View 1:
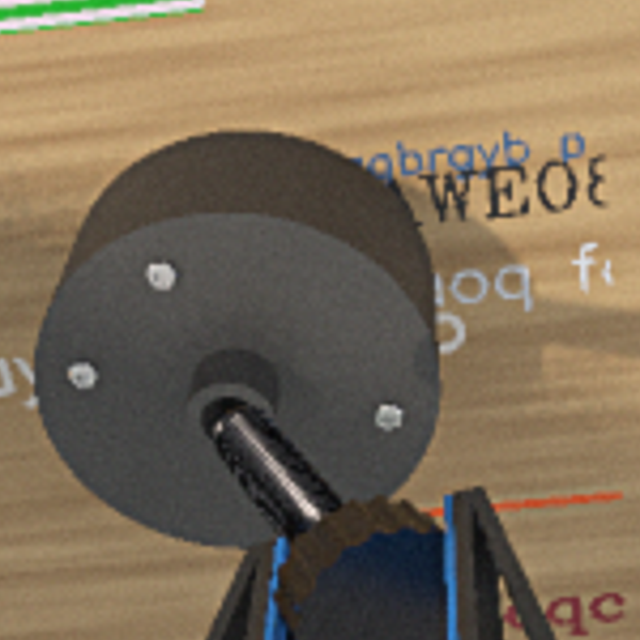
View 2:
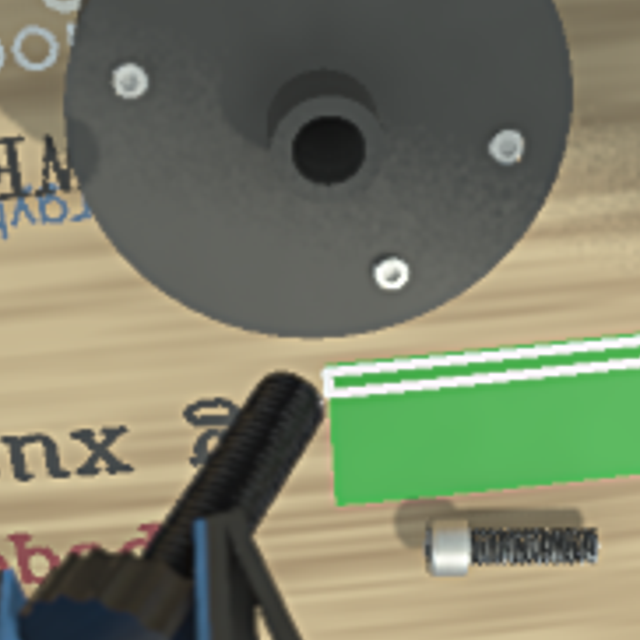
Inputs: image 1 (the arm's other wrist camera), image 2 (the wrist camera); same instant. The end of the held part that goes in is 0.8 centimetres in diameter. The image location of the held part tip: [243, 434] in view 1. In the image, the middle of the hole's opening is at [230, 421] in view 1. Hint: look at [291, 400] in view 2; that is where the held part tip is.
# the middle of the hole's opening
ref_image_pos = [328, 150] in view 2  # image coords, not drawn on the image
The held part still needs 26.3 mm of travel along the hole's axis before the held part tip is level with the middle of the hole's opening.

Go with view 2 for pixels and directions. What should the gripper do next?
Tilt the held part's back end 26° to the right and 4° toward the viewer, pivoting on its tip. Shift the held part 8.3 mm to the right and 15.9 mm toward the viewer. Then guide it straight in.
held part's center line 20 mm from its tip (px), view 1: [304, 510]
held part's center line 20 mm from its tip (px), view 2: [212, 522]
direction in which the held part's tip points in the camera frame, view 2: [0.44, -0.51, 0.74]
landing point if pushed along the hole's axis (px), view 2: [277, 286]
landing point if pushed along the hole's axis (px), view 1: [260, 319]
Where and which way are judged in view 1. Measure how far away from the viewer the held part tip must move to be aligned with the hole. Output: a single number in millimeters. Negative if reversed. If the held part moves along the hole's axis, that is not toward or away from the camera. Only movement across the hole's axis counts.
17.8
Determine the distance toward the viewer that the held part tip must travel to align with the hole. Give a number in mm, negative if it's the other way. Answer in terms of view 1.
-17.8
